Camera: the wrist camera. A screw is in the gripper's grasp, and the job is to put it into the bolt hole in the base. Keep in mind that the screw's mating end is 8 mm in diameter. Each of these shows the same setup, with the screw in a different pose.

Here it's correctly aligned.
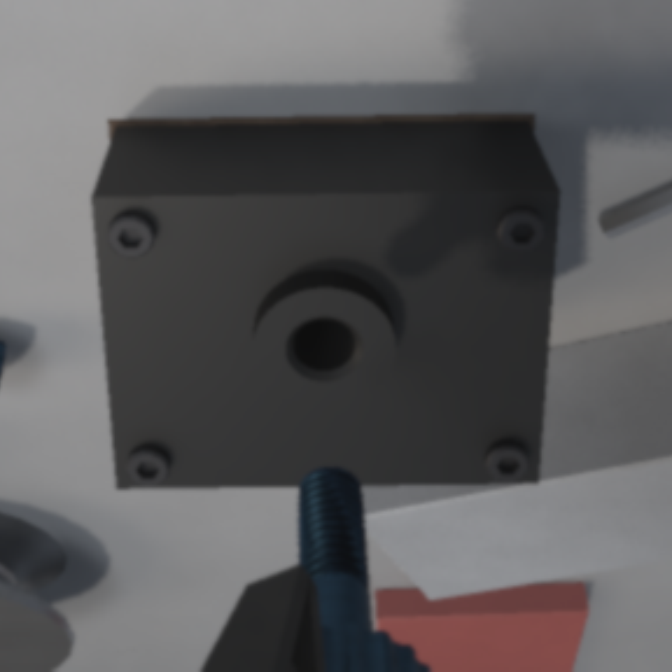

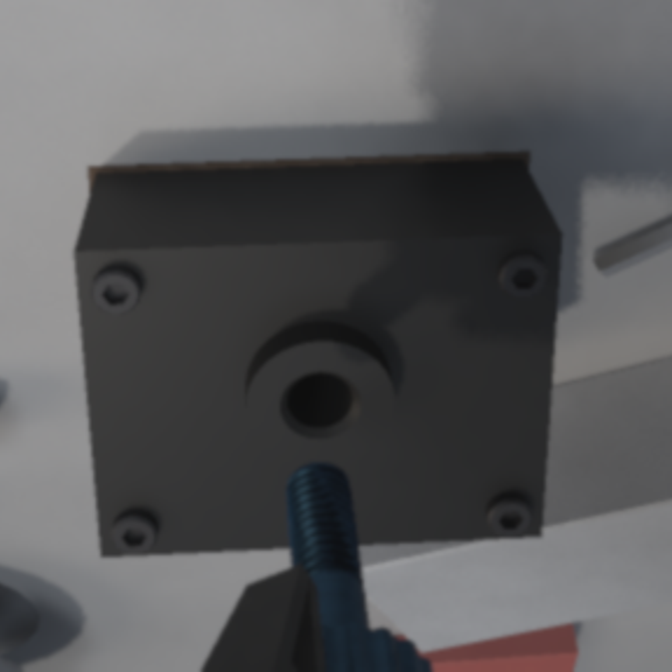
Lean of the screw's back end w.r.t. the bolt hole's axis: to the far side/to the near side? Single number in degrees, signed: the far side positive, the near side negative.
2
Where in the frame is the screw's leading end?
(317, 485)
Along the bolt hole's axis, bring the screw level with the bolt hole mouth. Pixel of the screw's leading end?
(309, 386)

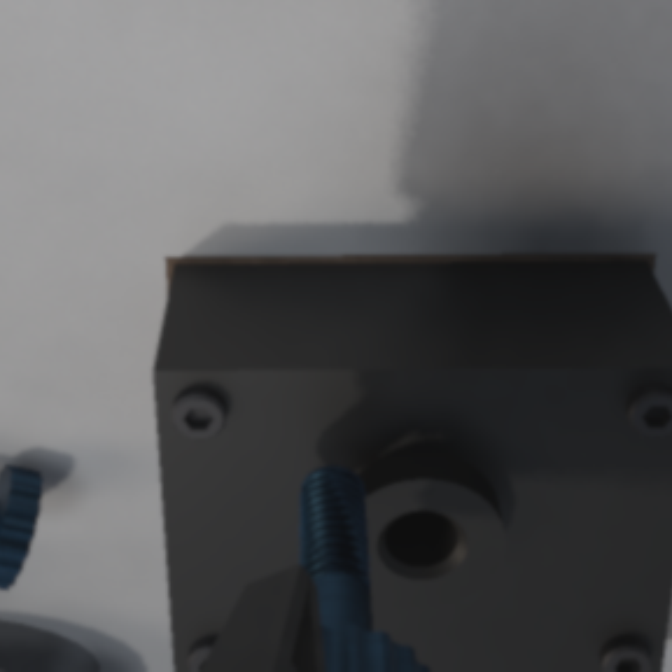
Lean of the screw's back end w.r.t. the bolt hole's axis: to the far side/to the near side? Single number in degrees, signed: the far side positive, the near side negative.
0
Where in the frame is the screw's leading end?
(332, 489)
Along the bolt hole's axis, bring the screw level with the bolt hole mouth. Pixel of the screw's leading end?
(332, 488)

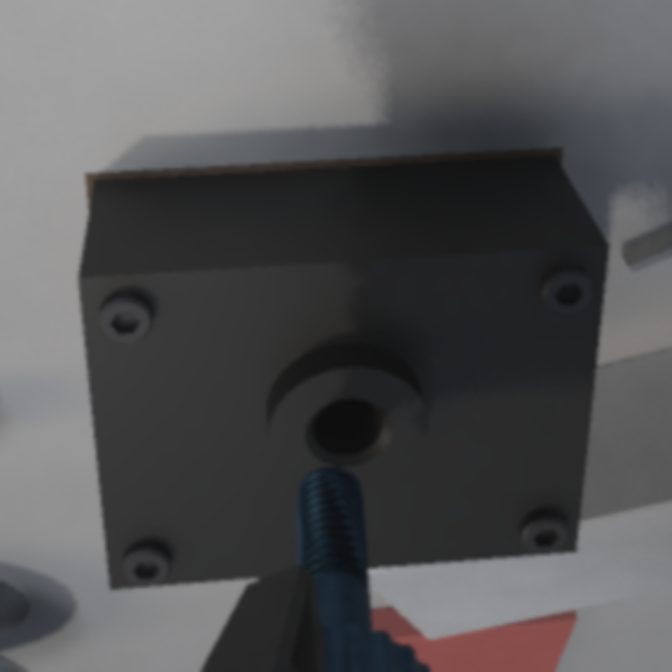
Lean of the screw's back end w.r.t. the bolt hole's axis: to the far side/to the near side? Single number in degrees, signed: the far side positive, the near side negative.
-3
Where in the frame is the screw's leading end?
(330, 490)
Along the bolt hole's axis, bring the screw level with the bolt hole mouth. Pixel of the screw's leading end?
(323, 442)

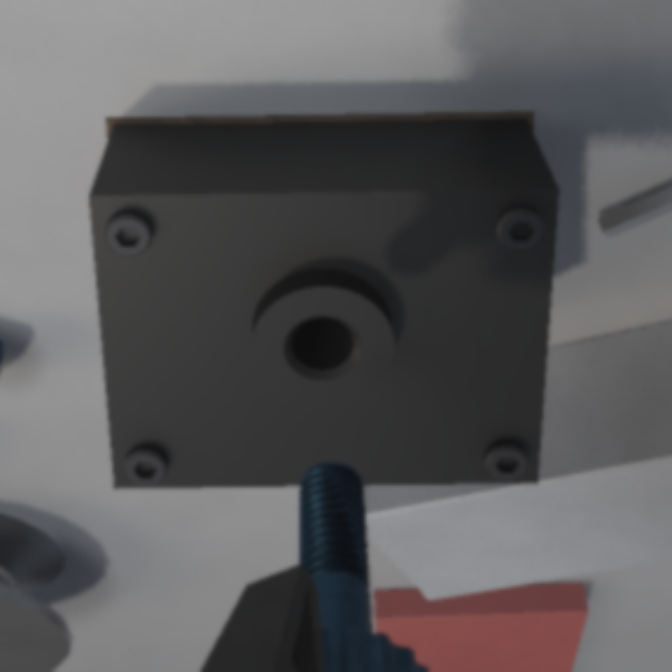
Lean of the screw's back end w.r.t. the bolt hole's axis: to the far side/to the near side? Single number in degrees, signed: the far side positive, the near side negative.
2
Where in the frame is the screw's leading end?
(331, 485)
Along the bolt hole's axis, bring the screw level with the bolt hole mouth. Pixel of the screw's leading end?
(325, 346)
